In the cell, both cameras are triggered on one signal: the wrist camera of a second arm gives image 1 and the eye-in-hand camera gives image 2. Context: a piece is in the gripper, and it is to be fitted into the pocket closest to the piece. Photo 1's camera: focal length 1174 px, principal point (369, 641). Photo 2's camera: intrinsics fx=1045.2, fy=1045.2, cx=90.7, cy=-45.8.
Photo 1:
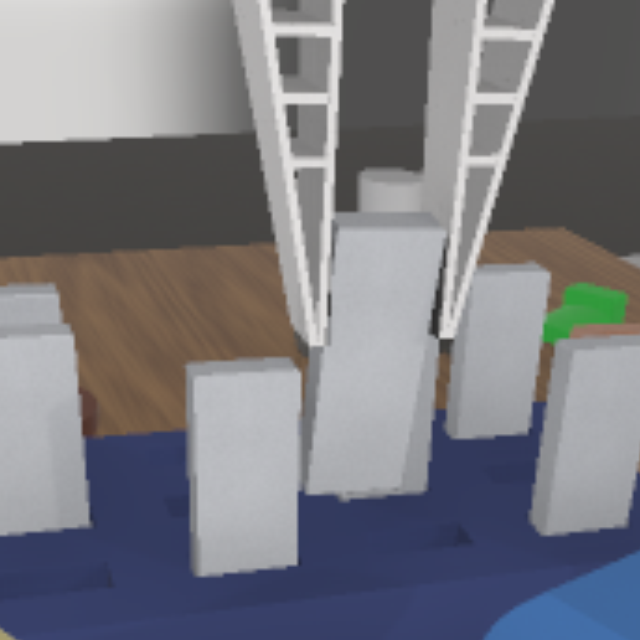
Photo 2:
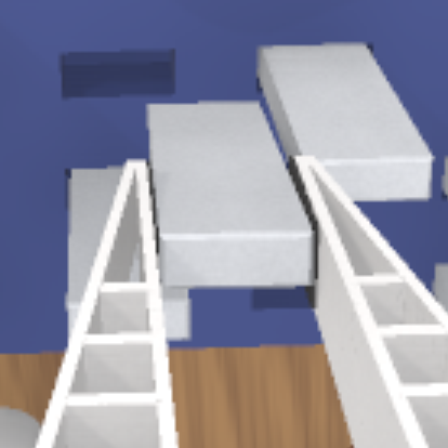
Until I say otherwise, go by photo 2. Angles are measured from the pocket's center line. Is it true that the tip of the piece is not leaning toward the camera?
Yes

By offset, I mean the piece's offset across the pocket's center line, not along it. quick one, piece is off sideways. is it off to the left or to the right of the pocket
to the right

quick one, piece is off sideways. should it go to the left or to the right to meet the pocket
to the left

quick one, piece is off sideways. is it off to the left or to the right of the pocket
to the right

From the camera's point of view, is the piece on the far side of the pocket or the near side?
The far side

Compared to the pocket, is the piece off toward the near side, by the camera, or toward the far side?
Toward the far side, 5.5 mm.
